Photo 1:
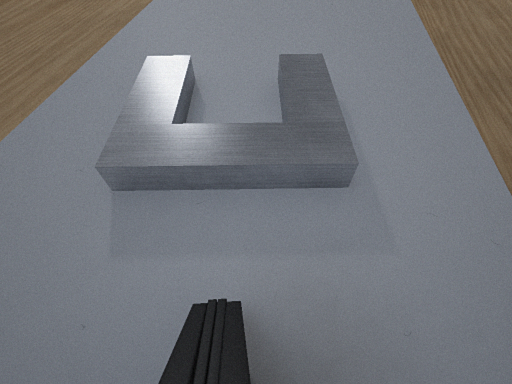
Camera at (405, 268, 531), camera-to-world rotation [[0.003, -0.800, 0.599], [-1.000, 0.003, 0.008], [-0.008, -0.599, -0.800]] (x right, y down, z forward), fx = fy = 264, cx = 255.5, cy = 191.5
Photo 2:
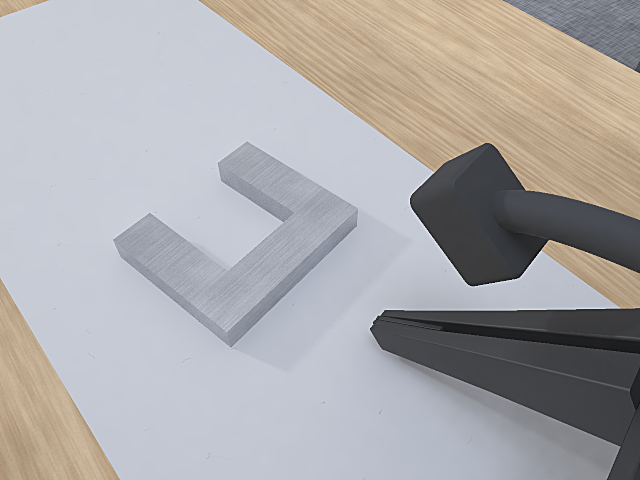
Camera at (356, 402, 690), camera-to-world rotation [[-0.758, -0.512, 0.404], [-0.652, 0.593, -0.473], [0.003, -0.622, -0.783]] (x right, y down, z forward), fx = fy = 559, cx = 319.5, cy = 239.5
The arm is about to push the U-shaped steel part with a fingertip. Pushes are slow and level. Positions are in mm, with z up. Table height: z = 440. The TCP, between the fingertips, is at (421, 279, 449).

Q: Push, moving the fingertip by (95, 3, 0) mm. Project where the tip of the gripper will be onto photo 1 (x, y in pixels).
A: (230, 111)

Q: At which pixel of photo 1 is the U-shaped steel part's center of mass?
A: (232, 121)

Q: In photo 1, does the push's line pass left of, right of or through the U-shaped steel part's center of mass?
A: Through it

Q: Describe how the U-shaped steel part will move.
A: It slides along with almost no turn.
